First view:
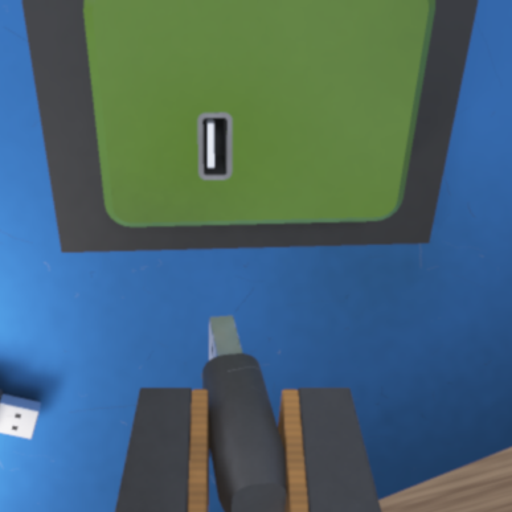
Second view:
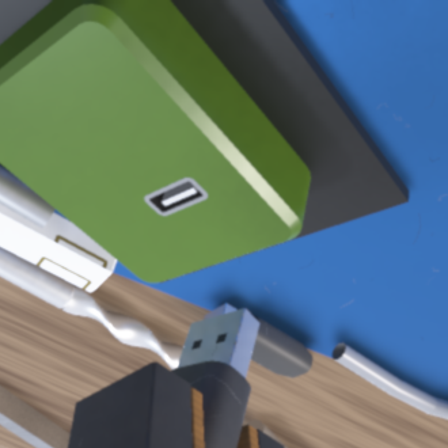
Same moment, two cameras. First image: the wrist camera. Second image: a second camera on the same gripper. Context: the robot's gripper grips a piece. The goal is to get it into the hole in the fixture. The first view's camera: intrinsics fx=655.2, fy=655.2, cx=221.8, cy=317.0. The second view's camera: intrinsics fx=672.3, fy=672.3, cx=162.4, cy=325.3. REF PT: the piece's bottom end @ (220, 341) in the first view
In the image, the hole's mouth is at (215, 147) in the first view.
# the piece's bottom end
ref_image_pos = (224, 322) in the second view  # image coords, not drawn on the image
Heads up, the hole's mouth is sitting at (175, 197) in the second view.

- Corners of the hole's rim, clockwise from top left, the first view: (202, 118), (227, 117), (227, 174), (203, 175)
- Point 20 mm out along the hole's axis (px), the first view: (219, 184)
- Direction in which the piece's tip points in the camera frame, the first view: [-0.14, -0.58, 0.80]
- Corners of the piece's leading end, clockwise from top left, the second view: (190, 322), (245, 306), (260, 323), (206, 337)
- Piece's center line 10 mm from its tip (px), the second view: (210, 370)
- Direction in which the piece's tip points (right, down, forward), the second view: [0.28, -0.78, 0.56]
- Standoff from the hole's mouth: 38.6 mm
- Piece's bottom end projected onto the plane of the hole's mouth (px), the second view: (262, 162)
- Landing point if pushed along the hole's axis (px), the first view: (212, 243)
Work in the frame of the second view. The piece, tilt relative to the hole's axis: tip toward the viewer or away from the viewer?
Away
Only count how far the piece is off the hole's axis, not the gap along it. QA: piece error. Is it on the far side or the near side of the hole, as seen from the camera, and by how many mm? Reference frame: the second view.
Near side, 17.0 mm
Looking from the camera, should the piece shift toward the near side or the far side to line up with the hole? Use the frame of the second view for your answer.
Far side
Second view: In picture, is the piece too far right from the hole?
Yes
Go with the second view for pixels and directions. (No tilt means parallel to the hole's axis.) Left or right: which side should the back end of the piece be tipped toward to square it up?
Right
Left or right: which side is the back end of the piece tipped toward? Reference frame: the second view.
Left
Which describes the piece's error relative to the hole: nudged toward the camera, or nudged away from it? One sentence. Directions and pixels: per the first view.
It's nudged away from the camera.
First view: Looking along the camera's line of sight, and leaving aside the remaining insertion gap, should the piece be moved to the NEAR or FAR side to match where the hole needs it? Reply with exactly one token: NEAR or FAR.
NEAR
